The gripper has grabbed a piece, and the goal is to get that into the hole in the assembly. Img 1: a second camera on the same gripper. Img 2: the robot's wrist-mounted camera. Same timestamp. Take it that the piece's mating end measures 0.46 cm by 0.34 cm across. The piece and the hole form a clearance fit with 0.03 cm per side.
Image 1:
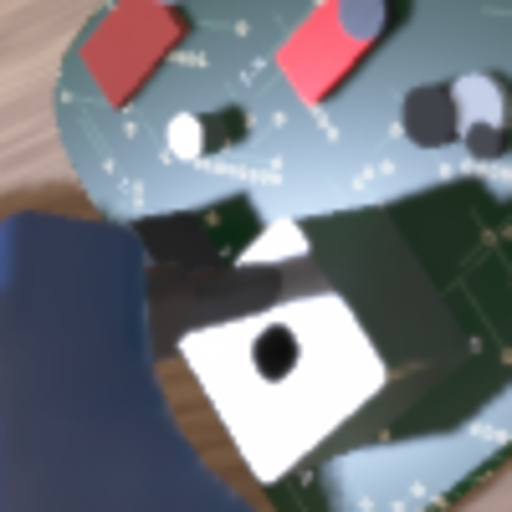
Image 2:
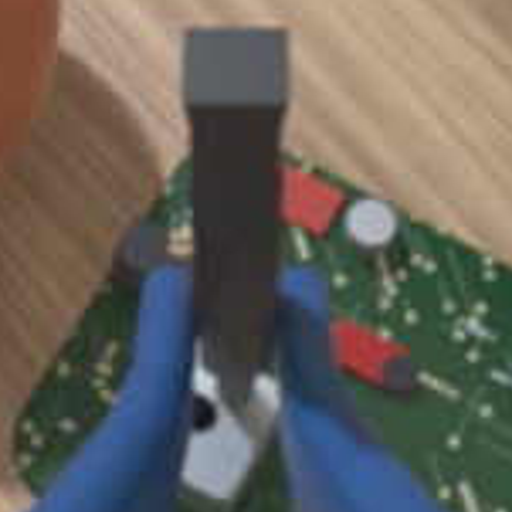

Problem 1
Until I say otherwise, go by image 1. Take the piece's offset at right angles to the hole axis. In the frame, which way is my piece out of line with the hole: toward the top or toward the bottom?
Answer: top
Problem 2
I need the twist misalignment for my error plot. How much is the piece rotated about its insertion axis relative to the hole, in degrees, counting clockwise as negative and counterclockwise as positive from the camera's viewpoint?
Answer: 29°
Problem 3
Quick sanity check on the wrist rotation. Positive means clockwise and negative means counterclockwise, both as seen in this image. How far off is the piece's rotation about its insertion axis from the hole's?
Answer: -29°
